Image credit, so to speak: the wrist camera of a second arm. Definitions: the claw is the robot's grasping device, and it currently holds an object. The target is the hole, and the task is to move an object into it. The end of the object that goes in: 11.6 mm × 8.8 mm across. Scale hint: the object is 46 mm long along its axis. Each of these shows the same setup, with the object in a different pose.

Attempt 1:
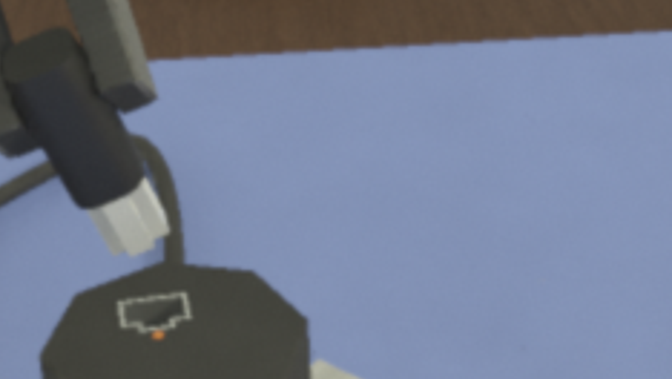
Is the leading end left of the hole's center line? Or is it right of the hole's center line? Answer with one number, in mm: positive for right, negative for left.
-1
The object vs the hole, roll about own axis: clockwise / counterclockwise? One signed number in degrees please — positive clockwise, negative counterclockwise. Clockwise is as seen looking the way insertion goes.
-1
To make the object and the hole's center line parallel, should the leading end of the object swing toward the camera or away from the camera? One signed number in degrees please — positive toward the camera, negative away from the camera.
9
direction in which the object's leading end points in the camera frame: [0.35, 0.73, 0.58]

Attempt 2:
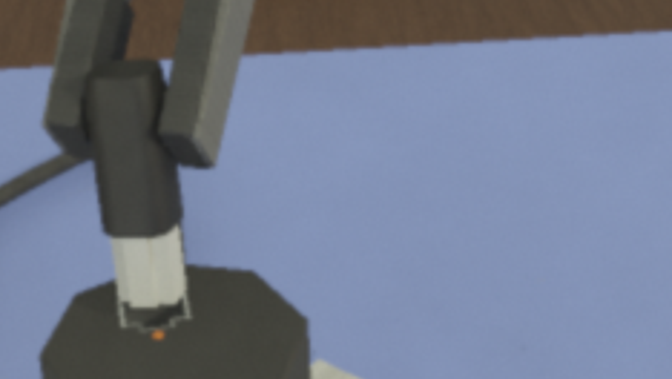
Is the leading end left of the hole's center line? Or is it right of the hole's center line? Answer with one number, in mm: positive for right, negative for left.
0
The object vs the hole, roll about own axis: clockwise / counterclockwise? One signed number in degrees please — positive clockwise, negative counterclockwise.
23
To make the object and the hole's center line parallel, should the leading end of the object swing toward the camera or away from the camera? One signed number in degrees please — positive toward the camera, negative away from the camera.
-11
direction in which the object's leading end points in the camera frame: [0.11, 0.95, 0.29]

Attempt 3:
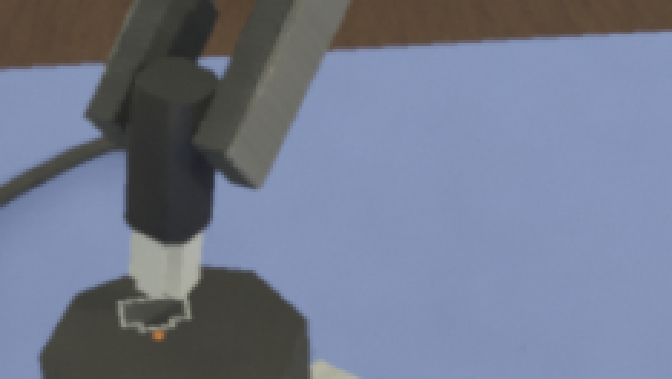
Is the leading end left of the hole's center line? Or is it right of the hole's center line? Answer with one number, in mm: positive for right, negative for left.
2
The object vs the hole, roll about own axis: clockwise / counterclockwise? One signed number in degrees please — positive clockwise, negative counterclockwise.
41
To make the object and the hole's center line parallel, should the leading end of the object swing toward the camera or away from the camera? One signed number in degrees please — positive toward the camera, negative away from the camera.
8
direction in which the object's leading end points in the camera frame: [-0.07, 0.82, 0.57]

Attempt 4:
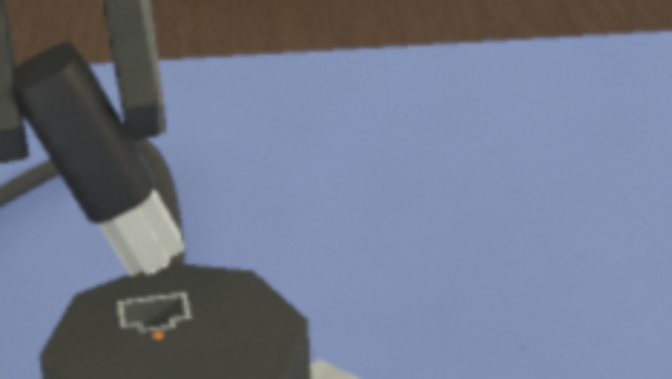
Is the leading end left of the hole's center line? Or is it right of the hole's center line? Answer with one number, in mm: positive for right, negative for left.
1
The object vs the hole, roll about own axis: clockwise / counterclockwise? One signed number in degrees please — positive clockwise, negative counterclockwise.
-1
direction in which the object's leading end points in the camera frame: [0.43, 0.79, 0.44]

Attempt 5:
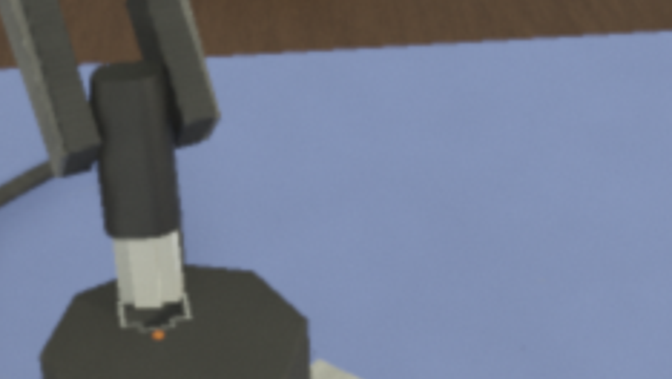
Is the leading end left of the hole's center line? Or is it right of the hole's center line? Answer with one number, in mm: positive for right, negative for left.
0
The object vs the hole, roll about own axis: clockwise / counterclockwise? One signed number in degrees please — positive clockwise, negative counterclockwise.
12
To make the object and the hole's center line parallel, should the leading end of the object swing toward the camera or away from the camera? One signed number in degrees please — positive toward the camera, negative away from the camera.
-11
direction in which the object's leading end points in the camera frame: [0.09, 0.95, 0.30]

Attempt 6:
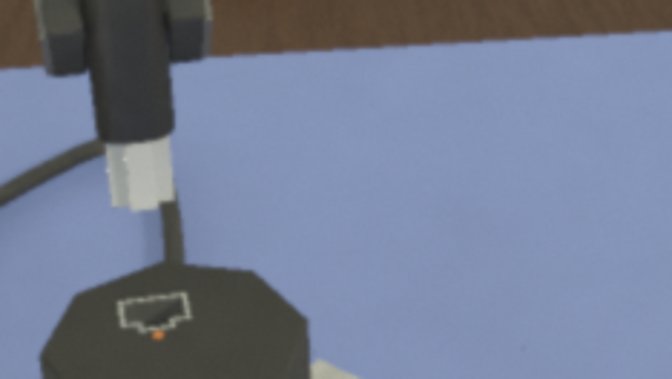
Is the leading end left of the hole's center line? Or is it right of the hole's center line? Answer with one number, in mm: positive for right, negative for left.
0
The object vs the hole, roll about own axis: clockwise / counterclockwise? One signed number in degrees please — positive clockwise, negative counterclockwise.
0
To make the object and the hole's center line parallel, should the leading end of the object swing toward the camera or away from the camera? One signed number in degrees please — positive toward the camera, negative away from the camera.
0
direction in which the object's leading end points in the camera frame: [0.06, 0.88, 0.47]

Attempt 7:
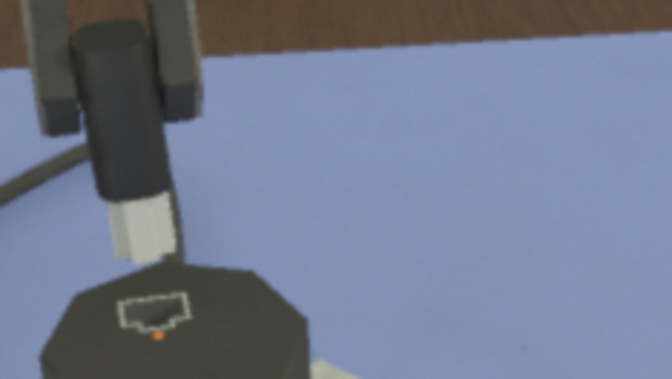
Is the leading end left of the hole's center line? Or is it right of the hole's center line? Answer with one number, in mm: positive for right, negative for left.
0
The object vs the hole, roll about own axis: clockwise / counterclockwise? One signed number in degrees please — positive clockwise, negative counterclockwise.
2
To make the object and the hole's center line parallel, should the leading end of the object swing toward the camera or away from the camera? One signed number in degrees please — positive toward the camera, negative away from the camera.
0
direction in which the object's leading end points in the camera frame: [0.12, 0.87, 0.47]

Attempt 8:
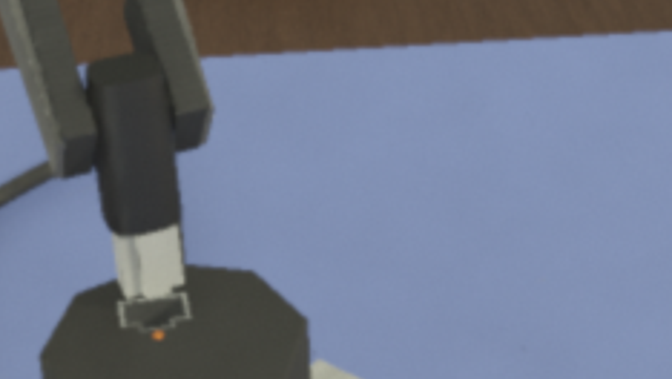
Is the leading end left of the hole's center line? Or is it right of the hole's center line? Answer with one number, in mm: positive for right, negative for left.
0
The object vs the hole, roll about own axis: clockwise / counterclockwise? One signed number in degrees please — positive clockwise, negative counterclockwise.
-11
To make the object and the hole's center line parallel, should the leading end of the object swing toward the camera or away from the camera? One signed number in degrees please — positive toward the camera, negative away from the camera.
-3
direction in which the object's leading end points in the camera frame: [0.09, 0.90, 0.43]
